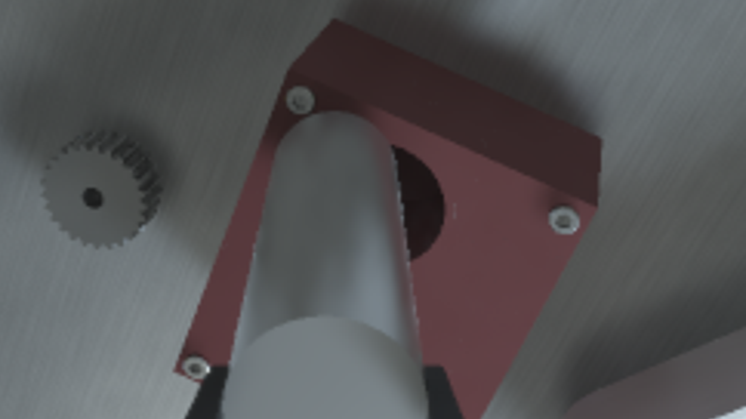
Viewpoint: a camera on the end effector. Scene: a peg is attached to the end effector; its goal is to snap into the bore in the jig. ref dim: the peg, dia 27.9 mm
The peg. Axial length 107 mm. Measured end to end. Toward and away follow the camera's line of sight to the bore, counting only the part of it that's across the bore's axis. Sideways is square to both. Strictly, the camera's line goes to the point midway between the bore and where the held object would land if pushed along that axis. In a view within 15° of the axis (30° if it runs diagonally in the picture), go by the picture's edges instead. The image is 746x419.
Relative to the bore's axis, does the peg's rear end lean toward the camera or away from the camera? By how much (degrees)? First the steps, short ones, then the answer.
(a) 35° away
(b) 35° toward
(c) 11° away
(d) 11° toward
Tip at (334, 171)
50 mm back along its center line: (331, 253)
If it were straight, that would be at (271, 274)
The difference has a component of 43.0 px toward the camera
At about 4.62 px/mm, that's 43.0 / 4.62 = 9.3 mm
Its rear end leans asin(9.3 / 50) = 11° that way, so its tip points away from the camera
Final answer: d
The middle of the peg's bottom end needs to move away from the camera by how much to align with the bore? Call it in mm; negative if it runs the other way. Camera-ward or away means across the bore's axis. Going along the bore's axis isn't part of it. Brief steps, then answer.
Tip at (334, 171), bore at (377, 205)
Gap along the axis ≈ 4.8 mm
Pushed straight in, it lands at (339, 163)
Its miss has a component of 19.3 px toward the camera
Scale that way ≈ 3.87 px/mm
Offset = 19.3 / 3.87 = 5.0 mm
Final answer: 5.0
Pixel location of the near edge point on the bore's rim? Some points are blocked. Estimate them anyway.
(407, 151)
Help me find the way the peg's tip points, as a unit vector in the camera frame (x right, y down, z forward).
[0.00, -0.30, 0.95]
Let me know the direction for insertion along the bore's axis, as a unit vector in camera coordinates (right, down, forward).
[0.22, -0.38, 0.90]
